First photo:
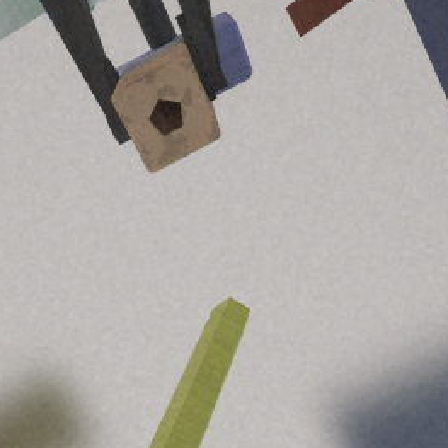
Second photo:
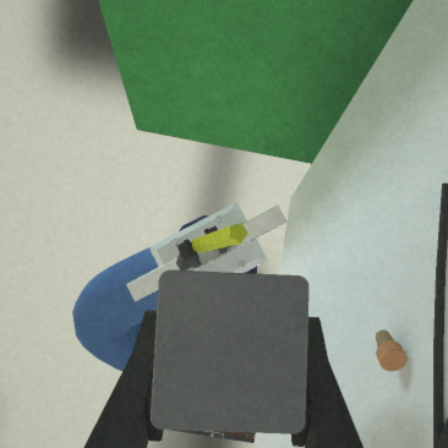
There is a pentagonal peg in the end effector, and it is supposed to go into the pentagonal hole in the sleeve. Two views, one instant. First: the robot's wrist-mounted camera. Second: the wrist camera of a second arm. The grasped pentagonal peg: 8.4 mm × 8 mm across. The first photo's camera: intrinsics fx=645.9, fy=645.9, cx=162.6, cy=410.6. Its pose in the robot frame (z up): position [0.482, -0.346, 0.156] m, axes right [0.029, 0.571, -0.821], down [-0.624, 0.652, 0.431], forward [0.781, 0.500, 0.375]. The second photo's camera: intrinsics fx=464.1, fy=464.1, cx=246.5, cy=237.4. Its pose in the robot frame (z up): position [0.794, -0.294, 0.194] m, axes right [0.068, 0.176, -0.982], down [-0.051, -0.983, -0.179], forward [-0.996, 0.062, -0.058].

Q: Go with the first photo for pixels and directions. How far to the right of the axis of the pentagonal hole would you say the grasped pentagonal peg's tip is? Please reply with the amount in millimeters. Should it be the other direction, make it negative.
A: +15

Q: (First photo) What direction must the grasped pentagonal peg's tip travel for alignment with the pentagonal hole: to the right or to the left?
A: Left

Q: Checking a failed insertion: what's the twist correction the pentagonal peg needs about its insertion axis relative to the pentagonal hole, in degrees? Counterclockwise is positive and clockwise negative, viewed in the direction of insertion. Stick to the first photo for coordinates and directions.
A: 19°

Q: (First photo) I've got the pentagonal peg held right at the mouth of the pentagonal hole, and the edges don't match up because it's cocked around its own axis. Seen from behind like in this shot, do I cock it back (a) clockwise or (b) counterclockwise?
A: b

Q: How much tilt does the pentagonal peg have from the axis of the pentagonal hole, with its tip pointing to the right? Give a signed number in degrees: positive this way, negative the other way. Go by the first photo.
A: +17

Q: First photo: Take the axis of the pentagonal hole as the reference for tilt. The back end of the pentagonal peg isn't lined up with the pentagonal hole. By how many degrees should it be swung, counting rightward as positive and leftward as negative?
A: +17°

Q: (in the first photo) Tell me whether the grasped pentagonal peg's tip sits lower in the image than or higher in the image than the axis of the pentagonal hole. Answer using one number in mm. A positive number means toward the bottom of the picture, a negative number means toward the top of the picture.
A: +28

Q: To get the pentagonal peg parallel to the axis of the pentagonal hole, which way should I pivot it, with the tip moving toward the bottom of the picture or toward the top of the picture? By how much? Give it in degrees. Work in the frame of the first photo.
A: 8° down

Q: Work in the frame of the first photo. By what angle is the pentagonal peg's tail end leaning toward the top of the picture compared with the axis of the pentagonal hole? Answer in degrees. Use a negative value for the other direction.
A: -8
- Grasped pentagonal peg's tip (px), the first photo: [232, 313]
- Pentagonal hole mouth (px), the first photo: [166, 116]
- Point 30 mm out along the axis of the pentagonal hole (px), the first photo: [165, 141]
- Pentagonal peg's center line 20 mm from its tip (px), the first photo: [209, 369]
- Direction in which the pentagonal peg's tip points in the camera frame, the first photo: [0.30, -0.65, 0.69]
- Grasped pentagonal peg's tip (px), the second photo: [238, 232]
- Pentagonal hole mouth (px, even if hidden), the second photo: [232, 324]
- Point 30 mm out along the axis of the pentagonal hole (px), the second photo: [232, 316]
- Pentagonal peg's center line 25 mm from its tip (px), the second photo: [220, 238]
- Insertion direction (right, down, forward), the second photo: [0.03, -0.10, -0.99]
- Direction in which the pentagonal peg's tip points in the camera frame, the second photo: [0.35, -0.09, -0.93]
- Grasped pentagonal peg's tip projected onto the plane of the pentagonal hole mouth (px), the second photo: [240, 204]
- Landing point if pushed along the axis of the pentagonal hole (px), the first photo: [216, 215]

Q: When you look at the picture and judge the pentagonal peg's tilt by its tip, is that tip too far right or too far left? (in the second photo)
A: The tip is too far right.

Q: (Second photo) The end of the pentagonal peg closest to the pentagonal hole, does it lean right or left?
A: It leans right.
